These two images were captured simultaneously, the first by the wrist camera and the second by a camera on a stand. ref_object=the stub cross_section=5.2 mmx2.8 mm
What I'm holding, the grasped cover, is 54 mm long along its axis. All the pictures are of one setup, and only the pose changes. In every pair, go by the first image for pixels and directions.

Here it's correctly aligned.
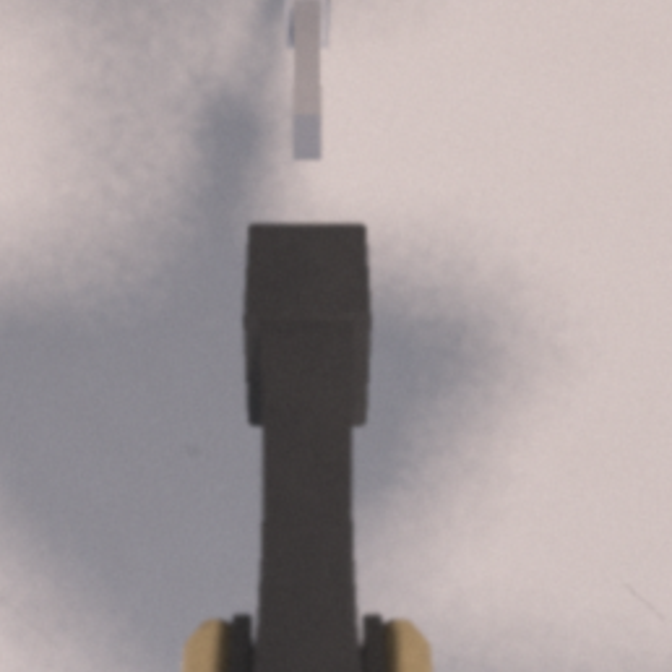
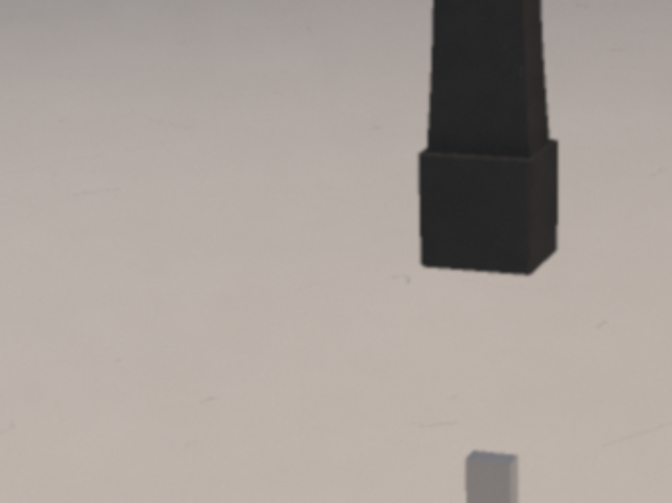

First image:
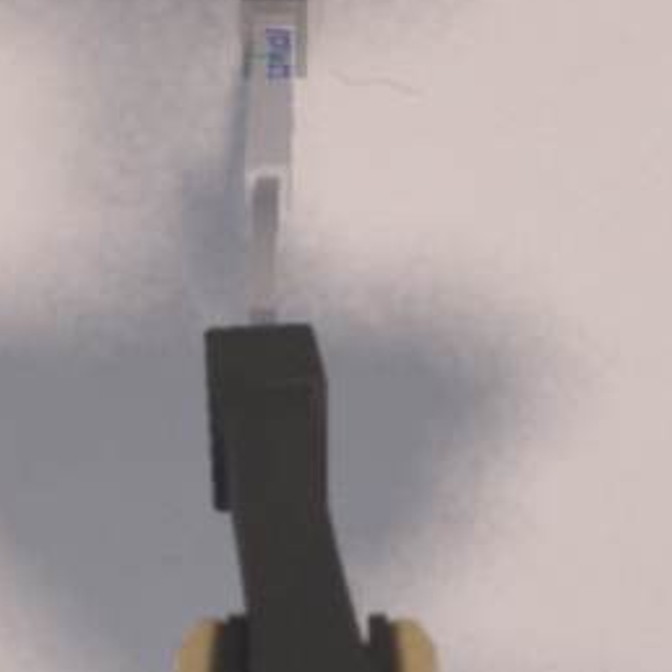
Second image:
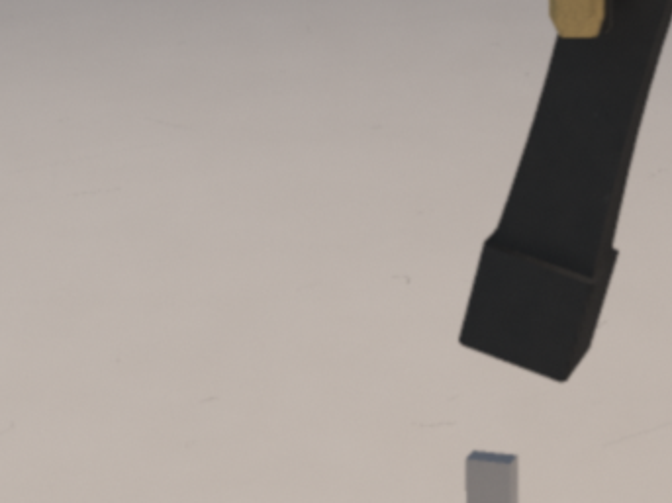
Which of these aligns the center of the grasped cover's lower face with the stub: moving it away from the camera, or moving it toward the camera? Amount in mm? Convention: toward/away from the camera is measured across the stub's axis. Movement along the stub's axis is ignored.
away, 3.9 mm

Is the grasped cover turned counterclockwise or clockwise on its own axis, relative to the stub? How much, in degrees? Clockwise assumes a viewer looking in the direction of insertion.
0 deg

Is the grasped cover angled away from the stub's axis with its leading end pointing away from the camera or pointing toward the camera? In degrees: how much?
away, 17 deg
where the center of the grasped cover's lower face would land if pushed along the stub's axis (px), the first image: (264, 298)

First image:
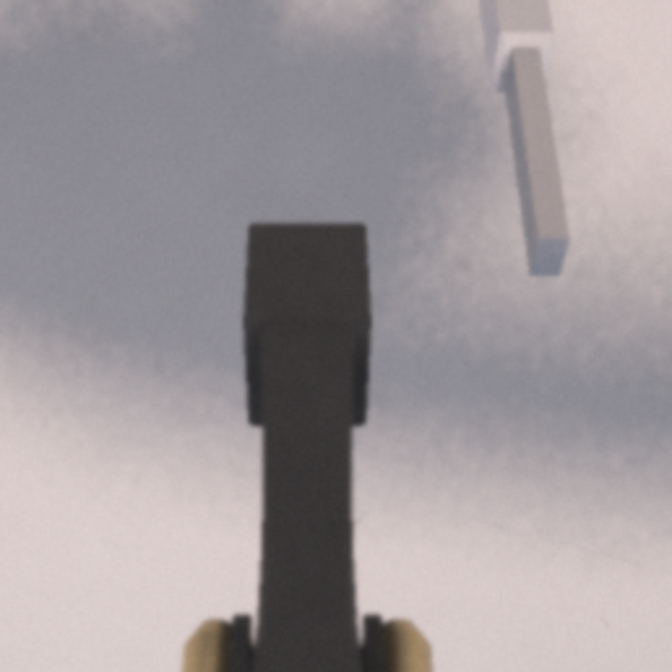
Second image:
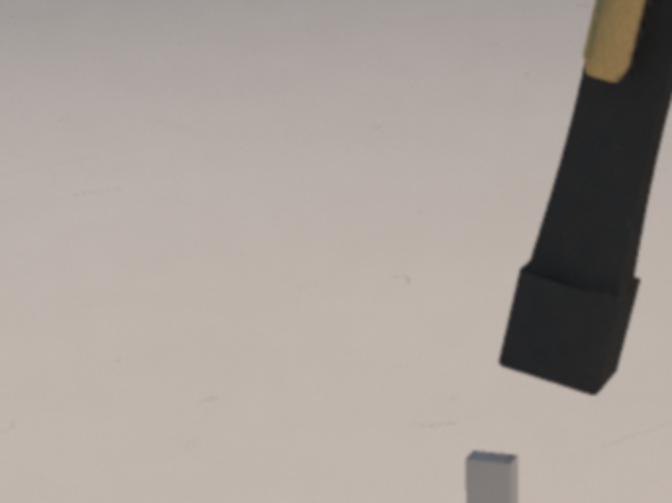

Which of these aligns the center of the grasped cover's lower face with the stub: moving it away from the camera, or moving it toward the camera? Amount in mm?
away, 4.2 mm

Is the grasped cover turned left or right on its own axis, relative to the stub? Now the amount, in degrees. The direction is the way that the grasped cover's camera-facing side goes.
0 deg

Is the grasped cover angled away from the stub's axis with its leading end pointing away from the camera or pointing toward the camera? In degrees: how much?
away, 13 deg
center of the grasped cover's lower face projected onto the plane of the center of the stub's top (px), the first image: (306, 250)

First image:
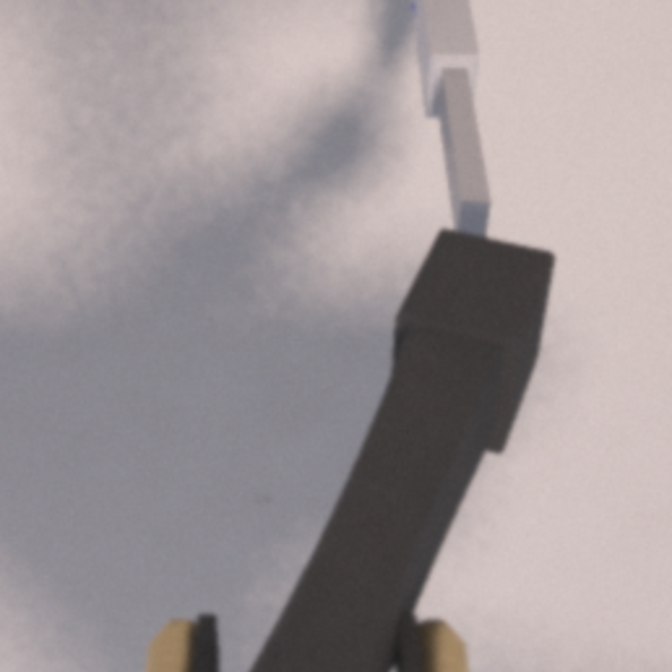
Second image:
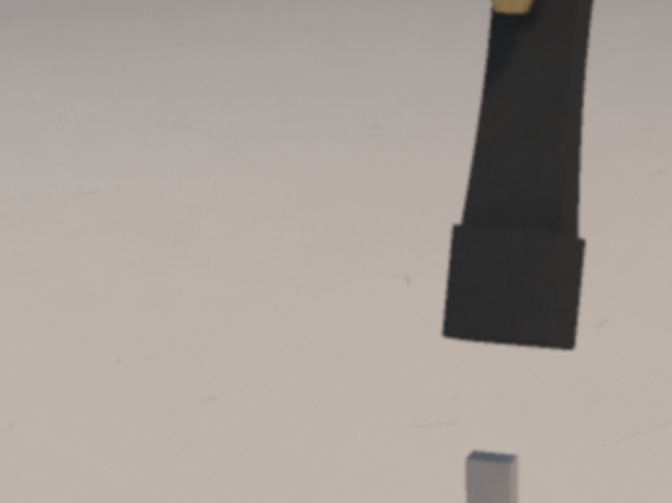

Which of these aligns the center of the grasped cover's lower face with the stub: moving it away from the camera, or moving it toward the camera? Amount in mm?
away, 2.0 mm

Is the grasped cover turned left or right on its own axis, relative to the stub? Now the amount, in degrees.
0 deg

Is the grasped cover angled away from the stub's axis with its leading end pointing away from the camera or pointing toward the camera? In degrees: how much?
away, 5 deg
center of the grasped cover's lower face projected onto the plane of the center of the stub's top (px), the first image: (475, 205)

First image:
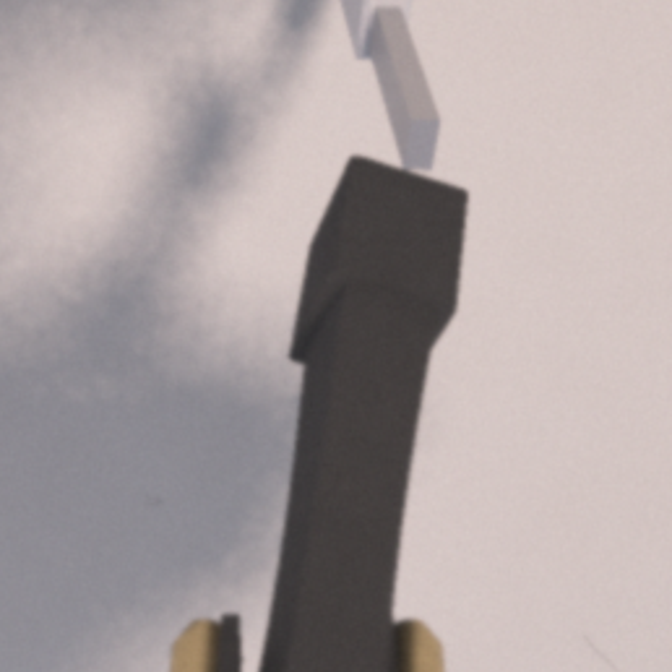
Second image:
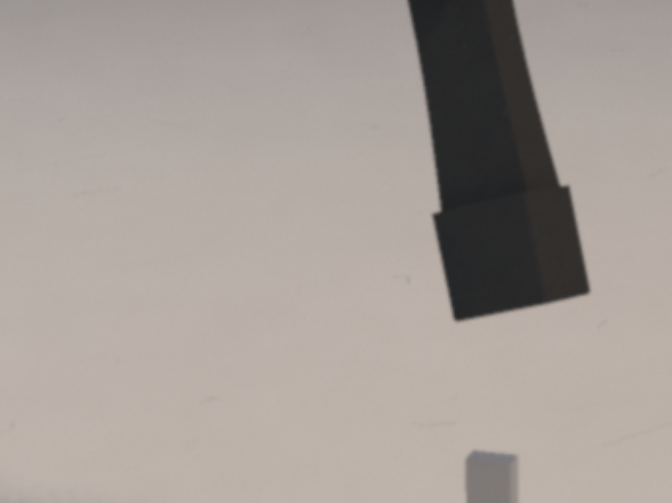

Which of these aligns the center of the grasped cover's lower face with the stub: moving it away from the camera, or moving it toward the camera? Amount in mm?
away, 3.9 mm

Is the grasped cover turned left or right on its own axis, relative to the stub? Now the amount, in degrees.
right, 12 deg

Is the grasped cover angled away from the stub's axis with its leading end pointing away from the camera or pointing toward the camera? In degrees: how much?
toward, 10 deg
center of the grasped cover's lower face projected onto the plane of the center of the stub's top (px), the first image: (362, 125)
